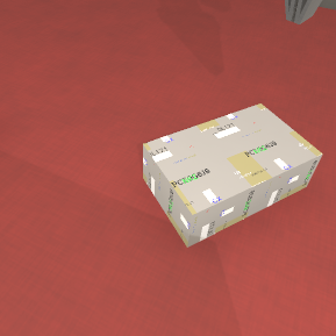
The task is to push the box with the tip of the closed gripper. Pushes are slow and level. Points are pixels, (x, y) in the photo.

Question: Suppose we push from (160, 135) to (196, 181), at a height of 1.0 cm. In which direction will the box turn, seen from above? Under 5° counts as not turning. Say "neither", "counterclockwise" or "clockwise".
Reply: counterclockwise
